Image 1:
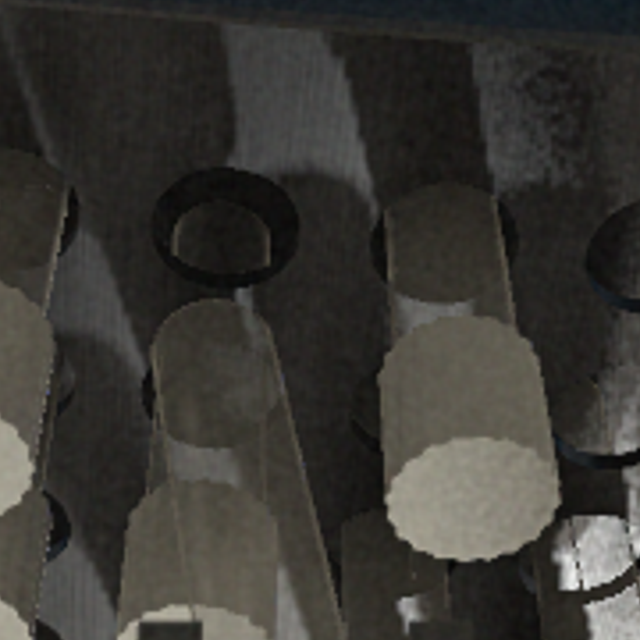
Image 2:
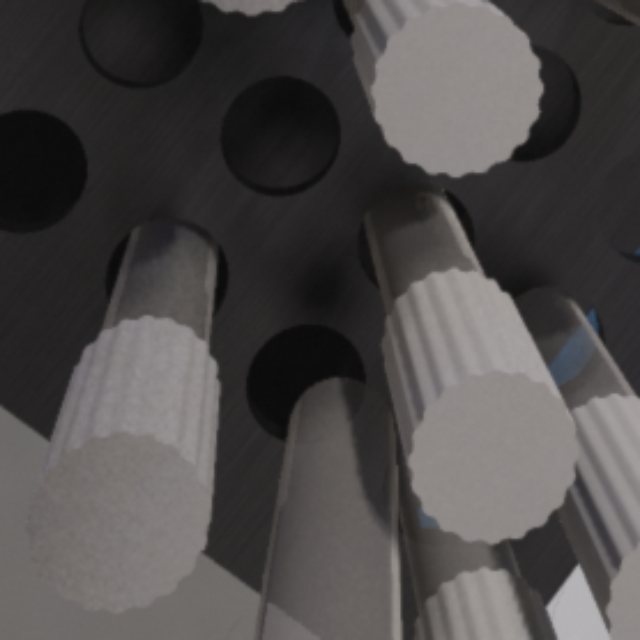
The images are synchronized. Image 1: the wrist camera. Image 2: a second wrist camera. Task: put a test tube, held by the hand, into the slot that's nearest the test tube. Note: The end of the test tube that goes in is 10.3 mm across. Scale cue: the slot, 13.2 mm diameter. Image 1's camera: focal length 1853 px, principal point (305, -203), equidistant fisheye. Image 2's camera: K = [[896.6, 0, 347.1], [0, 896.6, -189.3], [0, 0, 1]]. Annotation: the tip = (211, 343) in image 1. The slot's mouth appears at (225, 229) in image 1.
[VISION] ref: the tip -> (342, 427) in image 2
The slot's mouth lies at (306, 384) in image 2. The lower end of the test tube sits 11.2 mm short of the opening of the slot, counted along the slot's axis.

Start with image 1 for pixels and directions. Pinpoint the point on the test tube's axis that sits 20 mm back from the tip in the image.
(242, 503)
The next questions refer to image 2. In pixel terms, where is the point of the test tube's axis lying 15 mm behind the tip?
(334, 539)
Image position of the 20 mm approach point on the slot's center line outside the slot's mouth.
(318, 530)
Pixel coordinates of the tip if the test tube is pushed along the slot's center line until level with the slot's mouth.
(333, 357)
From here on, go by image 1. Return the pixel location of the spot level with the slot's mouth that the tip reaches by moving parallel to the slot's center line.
(216, 265)
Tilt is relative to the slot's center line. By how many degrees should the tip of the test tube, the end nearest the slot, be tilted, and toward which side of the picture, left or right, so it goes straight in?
9° to the right
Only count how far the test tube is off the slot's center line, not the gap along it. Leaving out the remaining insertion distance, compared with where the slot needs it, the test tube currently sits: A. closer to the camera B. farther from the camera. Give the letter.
B
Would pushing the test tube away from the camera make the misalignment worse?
Yes
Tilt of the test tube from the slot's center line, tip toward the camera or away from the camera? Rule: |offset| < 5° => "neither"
neither
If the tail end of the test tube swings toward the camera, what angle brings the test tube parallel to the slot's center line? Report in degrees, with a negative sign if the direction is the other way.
-1
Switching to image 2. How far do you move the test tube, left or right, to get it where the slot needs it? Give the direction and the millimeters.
3 mm left
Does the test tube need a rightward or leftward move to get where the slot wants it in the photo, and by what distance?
Leftward, 3 mm
